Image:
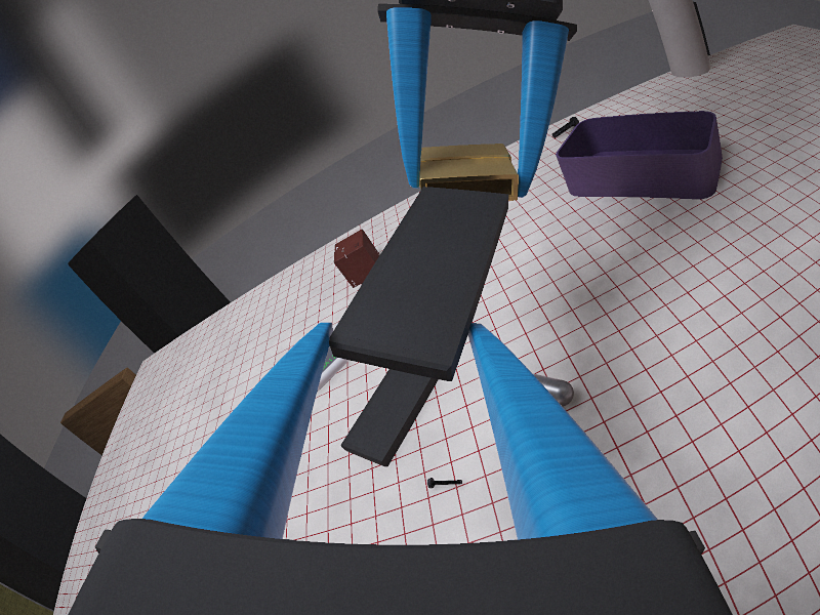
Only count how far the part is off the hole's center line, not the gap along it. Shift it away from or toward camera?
Away
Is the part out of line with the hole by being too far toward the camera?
Yes
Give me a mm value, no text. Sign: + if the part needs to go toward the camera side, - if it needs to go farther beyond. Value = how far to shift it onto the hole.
-1.4
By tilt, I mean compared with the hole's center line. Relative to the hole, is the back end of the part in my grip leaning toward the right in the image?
No
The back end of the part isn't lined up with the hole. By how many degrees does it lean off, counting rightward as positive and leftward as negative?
-20°
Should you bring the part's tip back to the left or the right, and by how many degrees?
The left, 20°
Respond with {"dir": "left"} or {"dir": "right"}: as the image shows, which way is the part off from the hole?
{"dir": "left"}
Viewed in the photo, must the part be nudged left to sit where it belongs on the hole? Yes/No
No
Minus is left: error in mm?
-3.1 mm
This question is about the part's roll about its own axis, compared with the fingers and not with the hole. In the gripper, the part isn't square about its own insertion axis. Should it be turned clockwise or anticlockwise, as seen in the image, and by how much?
clockwise, 8°
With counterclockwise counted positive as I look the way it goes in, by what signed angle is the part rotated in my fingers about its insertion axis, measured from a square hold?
8°
